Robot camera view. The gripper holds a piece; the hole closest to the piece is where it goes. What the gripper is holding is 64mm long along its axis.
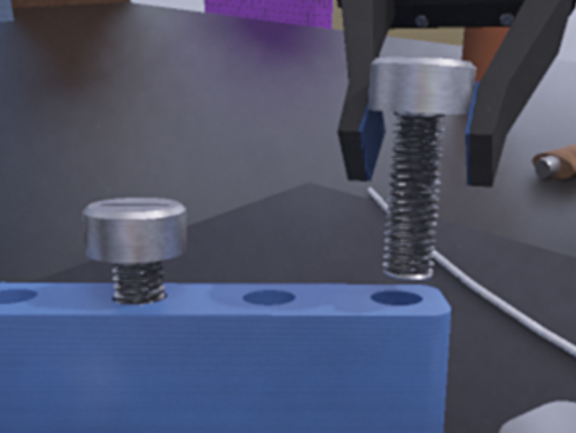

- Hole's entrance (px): (396, 297)
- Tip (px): (407, 274)
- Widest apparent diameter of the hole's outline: 53 px
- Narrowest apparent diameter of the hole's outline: 15 px
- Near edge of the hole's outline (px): (395, 305)
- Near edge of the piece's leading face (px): (407, 280)
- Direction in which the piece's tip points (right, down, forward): [-0.05, 0.97, 0.25]
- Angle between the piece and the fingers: 52°
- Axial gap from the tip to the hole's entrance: 9.0 mm
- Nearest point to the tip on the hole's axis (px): (397, 270)
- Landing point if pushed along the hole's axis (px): (406, 301)
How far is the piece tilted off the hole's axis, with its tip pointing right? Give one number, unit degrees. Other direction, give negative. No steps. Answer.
-2
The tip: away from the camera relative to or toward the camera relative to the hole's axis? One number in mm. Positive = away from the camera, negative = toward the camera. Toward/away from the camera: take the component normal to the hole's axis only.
-3.8
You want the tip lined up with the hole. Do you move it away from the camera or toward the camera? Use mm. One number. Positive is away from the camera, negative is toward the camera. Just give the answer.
+3.8
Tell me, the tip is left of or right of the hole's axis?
Right
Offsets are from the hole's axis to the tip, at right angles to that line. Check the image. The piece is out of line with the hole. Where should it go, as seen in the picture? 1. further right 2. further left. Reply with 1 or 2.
2
